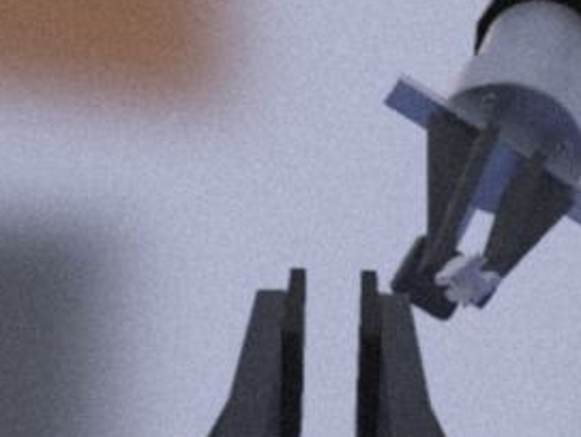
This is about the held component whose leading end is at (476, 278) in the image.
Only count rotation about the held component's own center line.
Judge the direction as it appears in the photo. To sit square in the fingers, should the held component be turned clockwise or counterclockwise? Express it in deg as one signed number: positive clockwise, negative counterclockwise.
-19
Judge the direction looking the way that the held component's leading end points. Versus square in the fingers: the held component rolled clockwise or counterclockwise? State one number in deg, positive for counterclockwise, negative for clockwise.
19
